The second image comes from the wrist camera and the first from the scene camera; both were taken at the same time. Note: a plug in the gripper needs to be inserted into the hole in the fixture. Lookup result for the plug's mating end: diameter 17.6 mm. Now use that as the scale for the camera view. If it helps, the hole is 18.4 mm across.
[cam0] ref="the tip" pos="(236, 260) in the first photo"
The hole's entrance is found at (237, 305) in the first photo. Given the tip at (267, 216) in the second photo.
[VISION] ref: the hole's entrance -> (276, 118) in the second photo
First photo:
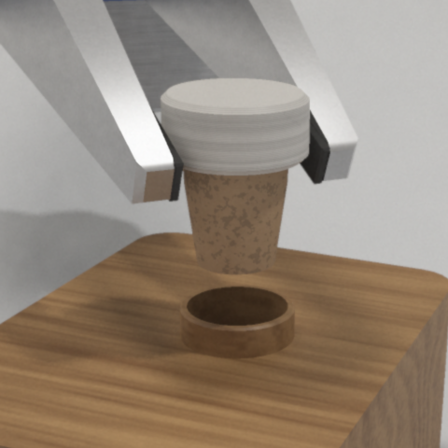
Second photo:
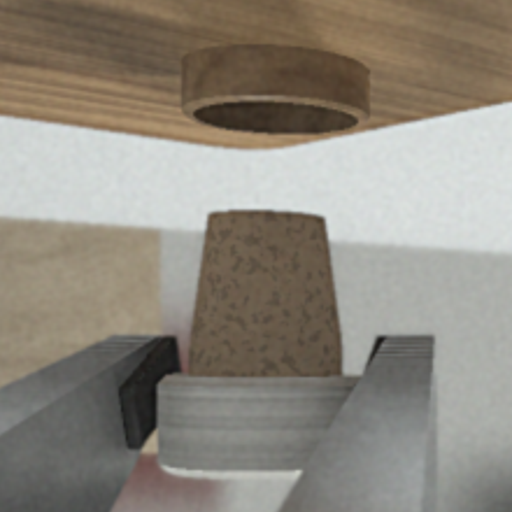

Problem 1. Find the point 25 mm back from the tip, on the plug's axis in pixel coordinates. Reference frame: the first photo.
(235, 120)

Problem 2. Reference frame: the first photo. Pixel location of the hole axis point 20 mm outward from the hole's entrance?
(238, 200)

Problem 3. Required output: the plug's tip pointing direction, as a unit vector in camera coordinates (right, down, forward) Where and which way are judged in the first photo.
[-0.02, 0.94, 0.33]

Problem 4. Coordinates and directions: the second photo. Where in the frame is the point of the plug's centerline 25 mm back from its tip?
(267, 427)

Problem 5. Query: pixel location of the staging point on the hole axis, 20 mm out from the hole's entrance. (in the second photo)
(278, 294)

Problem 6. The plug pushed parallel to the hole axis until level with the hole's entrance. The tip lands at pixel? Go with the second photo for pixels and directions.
(266, 126)

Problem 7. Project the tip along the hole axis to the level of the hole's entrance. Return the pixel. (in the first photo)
(236, 316)

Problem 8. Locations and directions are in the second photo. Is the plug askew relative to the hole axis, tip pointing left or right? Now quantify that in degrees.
0°

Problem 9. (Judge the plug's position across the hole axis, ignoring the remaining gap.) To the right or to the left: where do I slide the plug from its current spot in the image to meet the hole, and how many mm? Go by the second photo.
To the right, 1.2 mm

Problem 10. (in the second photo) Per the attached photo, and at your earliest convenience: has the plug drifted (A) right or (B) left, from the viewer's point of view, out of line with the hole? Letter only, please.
B

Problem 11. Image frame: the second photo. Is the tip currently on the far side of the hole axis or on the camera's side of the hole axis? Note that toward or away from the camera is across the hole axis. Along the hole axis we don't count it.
far side

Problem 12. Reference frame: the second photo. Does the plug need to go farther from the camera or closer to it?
Closer to the camera, by 4.9 mm.
